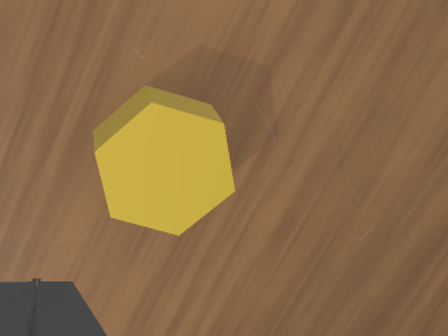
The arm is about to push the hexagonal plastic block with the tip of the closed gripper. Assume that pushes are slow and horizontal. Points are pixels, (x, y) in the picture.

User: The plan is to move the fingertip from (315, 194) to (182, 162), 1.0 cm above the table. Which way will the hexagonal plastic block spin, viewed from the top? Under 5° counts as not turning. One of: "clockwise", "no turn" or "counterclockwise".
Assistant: no turn

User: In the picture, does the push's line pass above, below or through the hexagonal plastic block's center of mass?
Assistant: Through it

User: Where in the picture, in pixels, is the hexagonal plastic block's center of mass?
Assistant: (161, 159)

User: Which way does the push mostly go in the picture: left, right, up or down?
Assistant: left
